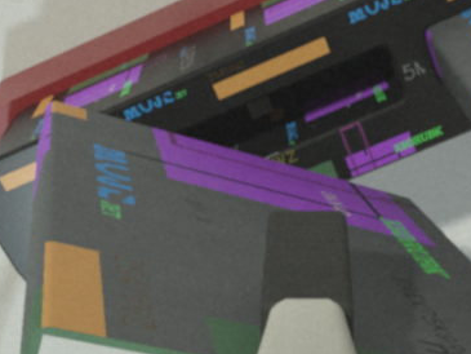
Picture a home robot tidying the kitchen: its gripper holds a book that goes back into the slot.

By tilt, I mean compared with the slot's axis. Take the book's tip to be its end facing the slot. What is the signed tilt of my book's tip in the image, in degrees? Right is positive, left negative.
-9°
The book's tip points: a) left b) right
a
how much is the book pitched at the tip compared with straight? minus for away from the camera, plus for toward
-4°
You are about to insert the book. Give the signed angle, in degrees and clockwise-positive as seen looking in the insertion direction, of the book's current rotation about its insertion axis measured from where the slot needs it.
+42°
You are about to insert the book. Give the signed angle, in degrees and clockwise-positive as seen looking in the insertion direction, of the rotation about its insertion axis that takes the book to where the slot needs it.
-42°
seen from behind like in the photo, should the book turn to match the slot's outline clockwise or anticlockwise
anticlockwise
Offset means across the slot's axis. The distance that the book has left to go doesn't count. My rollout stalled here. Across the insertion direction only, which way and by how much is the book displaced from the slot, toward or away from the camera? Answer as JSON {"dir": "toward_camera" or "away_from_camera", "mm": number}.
{"dir": "away_from_camera", "mm": 4}
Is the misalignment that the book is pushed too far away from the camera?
Yes
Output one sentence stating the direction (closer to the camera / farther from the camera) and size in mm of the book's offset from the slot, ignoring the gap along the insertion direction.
The book is 4 mm farther from the camera.
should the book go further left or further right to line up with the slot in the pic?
further left
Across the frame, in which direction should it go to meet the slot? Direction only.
left
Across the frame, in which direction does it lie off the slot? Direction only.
right
